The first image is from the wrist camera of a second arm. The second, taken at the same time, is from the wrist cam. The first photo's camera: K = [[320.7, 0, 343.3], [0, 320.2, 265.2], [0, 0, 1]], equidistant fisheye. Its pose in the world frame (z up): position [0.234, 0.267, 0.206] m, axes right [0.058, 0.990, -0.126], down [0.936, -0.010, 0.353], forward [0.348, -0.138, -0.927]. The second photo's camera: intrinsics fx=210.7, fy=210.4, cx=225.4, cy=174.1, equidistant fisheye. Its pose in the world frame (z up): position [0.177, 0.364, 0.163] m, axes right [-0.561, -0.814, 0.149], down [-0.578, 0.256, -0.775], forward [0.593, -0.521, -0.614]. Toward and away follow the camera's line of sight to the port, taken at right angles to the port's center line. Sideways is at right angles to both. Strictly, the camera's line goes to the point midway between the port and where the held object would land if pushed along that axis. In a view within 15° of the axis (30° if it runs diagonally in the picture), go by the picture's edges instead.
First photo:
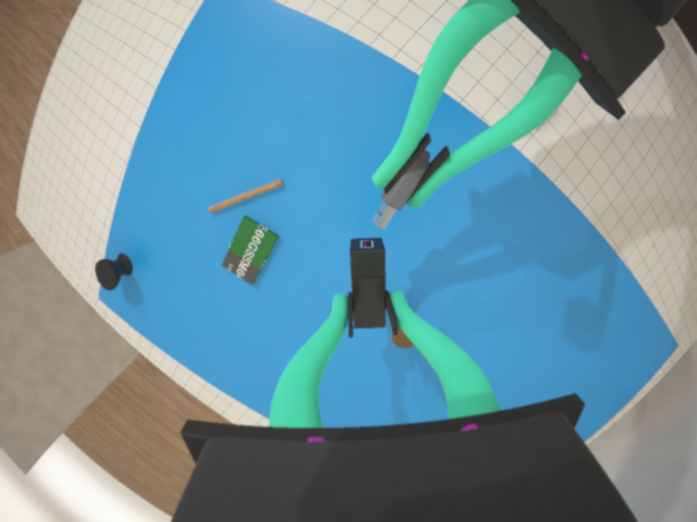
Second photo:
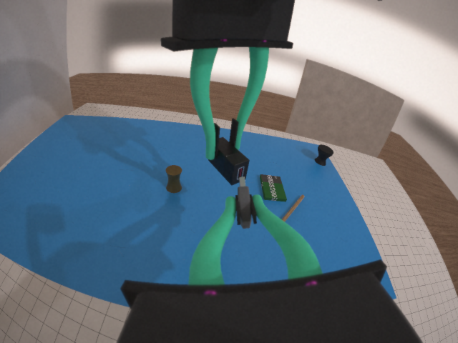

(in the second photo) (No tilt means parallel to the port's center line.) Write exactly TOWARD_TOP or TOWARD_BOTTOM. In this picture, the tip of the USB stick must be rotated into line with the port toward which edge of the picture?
TOWARD_BOTTOM
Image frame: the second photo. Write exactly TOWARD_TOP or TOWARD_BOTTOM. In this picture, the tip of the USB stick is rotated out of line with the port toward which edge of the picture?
TOWARD_TOP
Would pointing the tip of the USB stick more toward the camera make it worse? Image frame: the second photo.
No
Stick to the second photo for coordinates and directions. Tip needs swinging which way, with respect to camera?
Toward the camera.
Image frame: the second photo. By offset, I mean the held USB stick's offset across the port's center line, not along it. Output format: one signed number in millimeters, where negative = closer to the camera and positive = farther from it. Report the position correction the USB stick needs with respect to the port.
3.4
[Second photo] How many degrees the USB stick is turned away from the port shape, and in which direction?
9° counterclockwise
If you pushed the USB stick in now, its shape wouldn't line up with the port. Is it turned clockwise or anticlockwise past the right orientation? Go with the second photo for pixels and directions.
It's turned anticlockwise past it.
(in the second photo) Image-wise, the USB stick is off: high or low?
Low
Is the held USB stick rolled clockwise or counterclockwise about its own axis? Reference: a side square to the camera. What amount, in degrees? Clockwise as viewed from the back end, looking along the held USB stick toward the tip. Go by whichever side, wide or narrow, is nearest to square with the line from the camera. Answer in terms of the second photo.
Unclear from this view: somewhere between 7° clockwise and 25° counterclockwise. A closer look or another angle would help.
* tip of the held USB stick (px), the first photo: [377, 224]
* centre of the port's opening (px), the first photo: [366, 243]
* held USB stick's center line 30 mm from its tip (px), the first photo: [409, 173]
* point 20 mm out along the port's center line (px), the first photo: [365, 204]
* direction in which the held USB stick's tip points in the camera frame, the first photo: [-0.50, 0.82, 0.30]
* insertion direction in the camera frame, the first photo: [0.06, 0.94, 0.33]
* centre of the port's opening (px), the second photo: [240, 173]
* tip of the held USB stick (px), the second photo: [241, 181]
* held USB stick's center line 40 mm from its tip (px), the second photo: [245, 221]
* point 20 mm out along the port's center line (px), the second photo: [254, 187]
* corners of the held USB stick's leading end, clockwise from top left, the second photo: [239, 176], [244, 176], [244, 186], [239, 186]
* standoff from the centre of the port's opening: 9.5 mm
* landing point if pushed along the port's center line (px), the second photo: [235, 175]
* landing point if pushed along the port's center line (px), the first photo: [378, 243]
